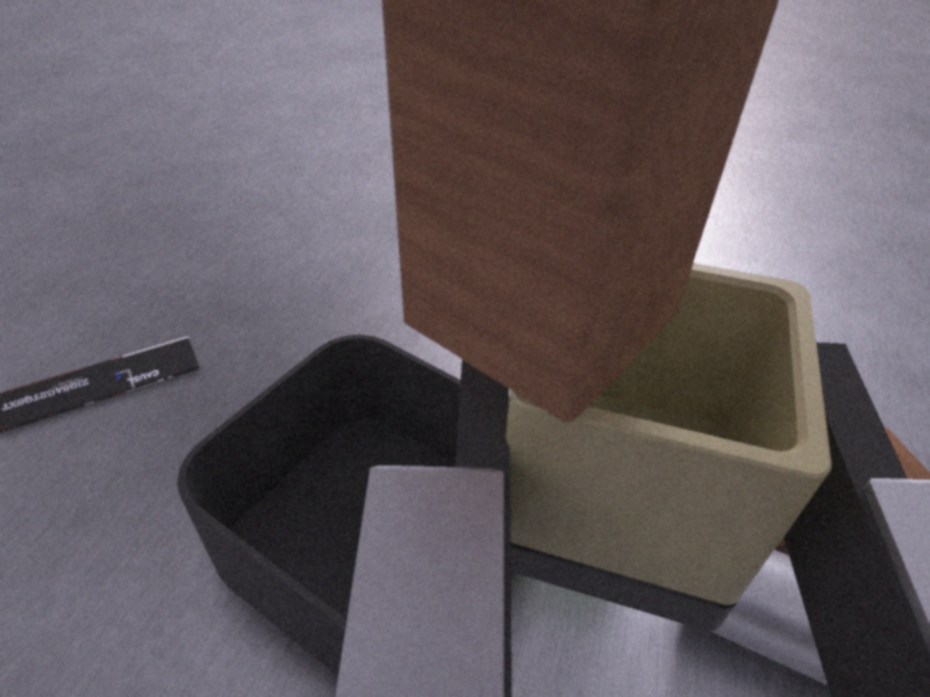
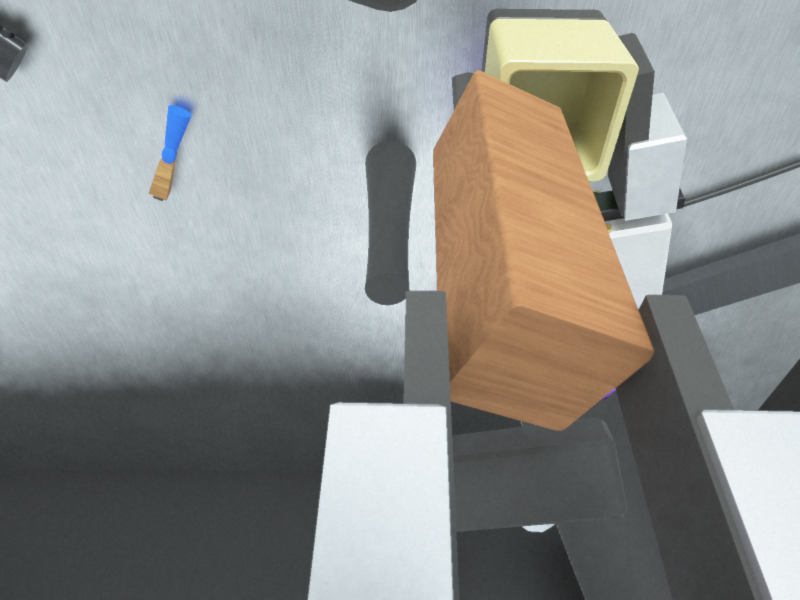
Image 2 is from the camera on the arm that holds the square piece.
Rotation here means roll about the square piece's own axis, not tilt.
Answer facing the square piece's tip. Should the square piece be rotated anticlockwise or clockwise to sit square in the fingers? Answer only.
clockwise
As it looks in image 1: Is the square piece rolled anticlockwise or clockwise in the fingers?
clockwise
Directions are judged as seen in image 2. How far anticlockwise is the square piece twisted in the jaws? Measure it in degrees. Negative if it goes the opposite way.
-23
